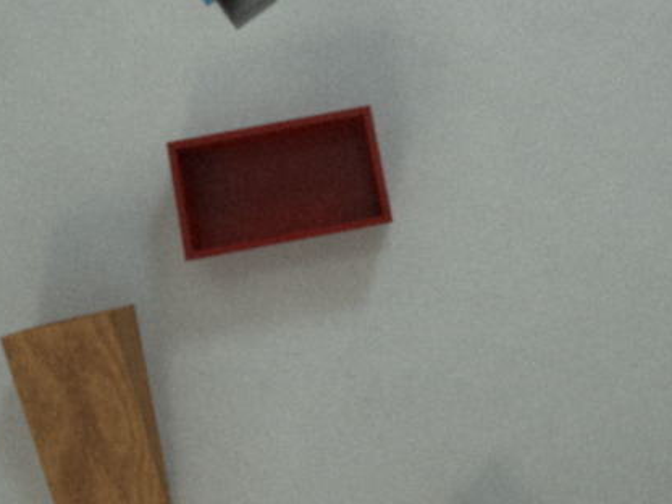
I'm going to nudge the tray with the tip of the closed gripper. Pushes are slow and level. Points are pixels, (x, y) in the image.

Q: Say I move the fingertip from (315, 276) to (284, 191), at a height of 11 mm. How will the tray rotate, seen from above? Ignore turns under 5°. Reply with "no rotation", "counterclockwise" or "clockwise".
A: no rotation
